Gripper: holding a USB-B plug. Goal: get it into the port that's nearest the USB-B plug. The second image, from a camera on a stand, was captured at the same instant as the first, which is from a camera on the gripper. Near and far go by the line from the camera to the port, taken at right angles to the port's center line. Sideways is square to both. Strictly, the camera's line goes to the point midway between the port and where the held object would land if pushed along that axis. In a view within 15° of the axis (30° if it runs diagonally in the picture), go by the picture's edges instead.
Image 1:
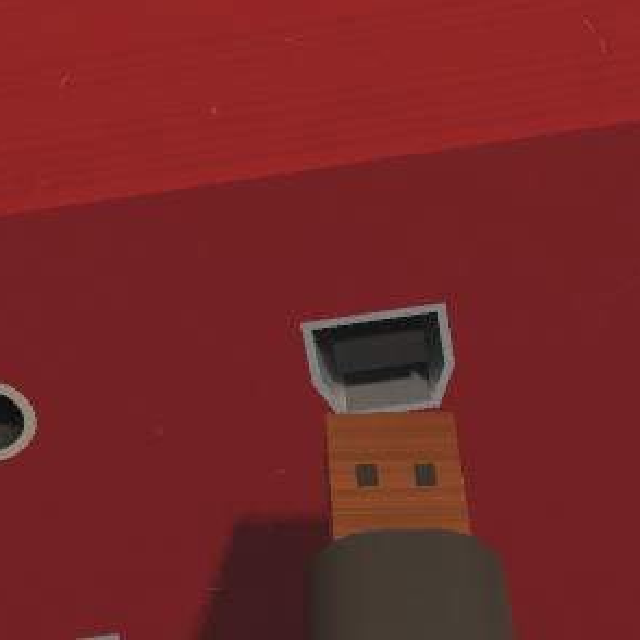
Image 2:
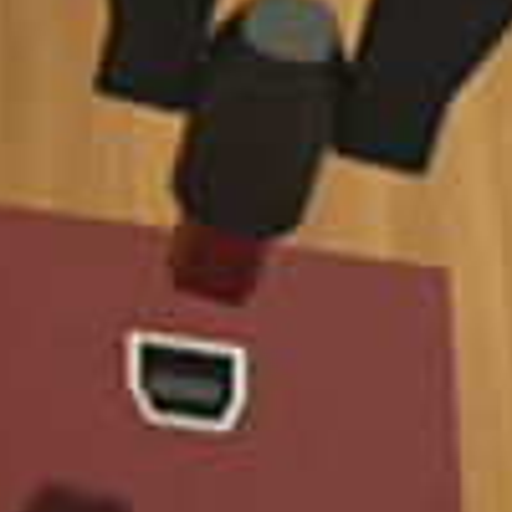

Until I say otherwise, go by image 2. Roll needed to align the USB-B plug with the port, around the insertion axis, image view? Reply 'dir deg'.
ccw 9.8

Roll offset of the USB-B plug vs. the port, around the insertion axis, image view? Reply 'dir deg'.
cw 9.8

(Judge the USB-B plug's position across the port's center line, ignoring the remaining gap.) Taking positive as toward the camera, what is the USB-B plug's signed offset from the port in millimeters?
-3 mm

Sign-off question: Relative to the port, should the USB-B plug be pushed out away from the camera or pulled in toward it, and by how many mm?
In toward the camera, 3 mm

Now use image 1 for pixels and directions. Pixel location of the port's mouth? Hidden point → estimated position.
(381, 363)

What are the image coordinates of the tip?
(386, 452)

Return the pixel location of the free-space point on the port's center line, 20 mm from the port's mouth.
(405, 583)

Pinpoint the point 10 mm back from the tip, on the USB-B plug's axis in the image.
(399, 572)

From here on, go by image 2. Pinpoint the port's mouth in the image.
(187, 383)

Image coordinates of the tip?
(212, 270)

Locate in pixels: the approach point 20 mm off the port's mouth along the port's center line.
(231, 243)

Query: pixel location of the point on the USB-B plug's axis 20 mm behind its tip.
(258, 124)

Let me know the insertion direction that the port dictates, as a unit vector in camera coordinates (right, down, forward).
[-0.05, 0.71, 0.70]

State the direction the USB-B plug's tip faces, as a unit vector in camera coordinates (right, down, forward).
[-0.05, 0.71, 0.70]

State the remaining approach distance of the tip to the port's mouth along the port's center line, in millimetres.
12 mm

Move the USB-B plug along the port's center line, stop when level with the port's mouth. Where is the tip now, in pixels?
(185, 353)

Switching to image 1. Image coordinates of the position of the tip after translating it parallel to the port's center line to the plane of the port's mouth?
(373, 328)
